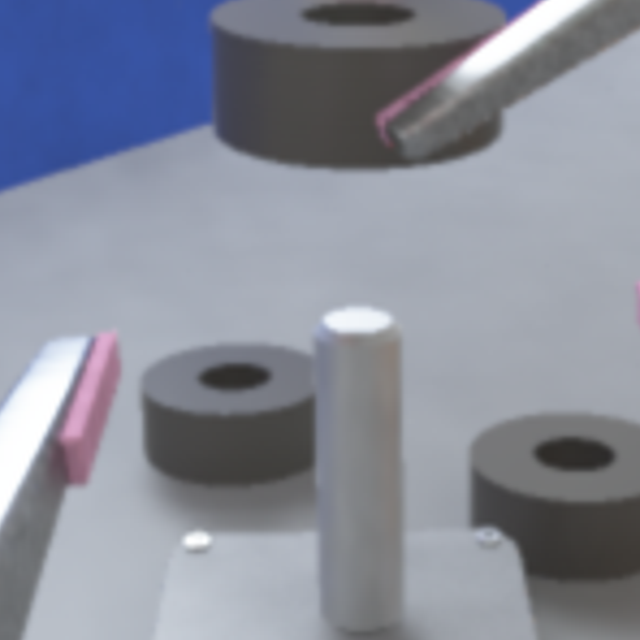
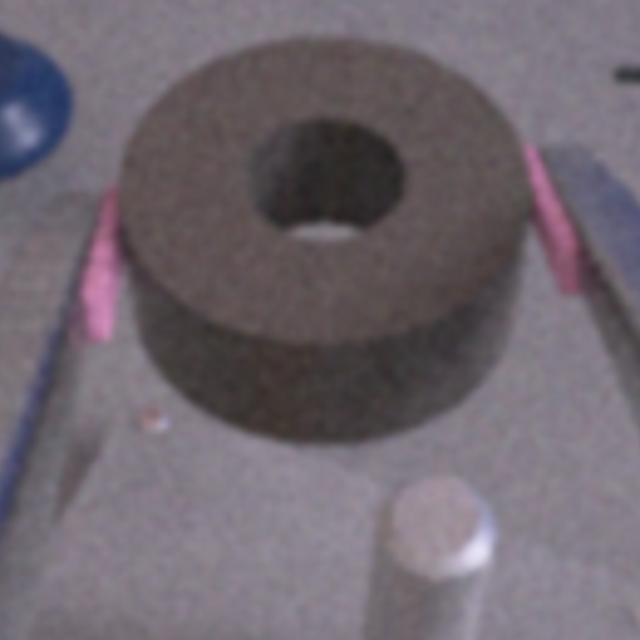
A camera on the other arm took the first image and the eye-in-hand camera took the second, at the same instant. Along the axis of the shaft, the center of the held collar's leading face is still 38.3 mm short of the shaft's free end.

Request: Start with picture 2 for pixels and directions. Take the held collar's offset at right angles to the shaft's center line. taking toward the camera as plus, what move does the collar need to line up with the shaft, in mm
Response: +5 mm
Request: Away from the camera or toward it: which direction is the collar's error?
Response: Away from the camera.
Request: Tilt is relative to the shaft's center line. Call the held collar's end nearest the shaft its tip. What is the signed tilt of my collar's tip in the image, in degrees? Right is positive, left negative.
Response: 2°
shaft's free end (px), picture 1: (357, 320)
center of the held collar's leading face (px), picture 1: (357, 128)
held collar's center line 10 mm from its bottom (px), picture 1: (358, 66)
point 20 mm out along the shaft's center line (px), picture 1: (356, 209)
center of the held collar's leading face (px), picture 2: (324, 283)
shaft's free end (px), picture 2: (437, 516)
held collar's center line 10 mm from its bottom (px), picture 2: (324, 226)
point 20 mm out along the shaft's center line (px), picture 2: (451, 425)
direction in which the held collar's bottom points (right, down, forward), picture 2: [0.01, 0.73, 0.68]
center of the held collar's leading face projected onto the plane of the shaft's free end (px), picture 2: (312, 468)
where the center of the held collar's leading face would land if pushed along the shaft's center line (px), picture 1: (360, 356)
